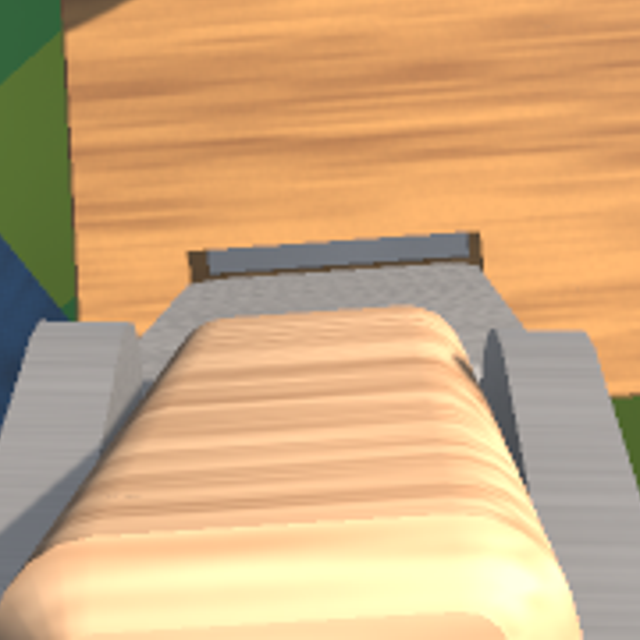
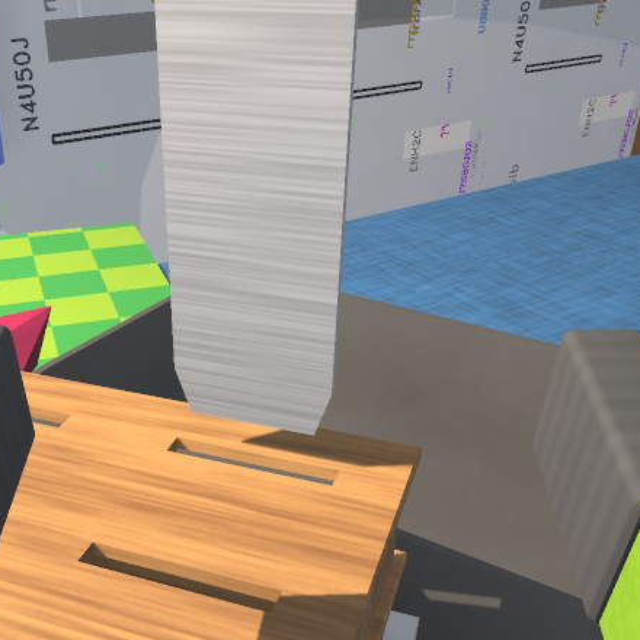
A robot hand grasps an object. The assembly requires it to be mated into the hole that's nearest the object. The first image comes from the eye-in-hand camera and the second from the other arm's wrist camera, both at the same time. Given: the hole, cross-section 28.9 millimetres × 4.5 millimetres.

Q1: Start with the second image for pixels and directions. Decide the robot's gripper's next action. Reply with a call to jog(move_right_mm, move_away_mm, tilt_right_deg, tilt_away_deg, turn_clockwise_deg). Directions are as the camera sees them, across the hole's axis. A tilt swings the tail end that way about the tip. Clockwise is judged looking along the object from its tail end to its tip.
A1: jog(-0.1, -0.3, 0, 0, 0)
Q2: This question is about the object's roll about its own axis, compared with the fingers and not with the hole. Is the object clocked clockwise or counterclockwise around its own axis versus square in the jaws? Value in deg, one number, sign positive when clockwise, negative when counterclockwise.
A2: -5
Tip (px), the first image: (333, 275)
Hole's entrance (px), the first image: (334, 264)
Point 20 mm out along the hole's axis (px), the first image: (331, 285)
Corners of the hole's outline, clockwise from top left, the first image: (186, 251), (480, 230), (484, 278), (189, 298)
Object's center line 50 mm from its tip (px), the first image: (325, 344)
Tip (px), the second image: (252, 422)
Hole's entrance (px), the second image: (251, 460)
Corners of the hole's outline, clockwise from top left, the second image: (177, 437), (339, 470), (332, 485), (166, 450)
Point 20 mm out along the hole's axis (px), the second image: (251, 352)
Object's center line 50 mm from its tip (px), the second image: (252, 93)
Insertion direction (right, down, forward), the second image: [0.02, 0.84, 0.54]
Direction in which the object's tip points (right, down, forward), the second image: [0.02, 0.84, 0.54]
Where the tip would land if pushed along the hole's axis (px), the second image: (251, 459)
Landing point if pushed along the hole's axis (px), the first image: (334, 268)
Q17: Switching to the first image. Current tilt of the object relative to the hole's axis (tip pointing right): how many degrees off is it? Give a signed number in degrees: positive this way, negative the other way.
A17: 0
